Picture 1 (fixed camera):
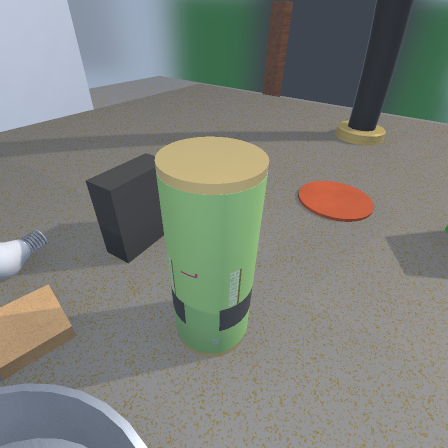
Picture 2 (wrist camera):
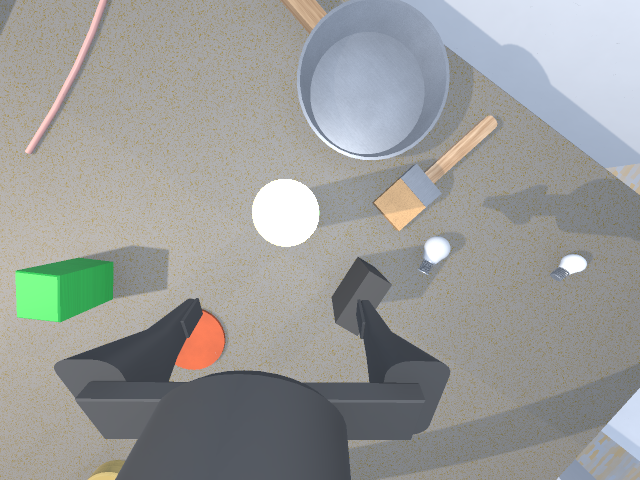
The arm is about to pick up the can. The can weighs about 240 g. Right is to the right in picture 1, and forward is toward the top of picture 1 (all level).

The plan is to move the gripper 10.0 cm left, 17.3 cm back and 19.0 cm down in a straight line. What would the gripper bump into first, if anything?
The can
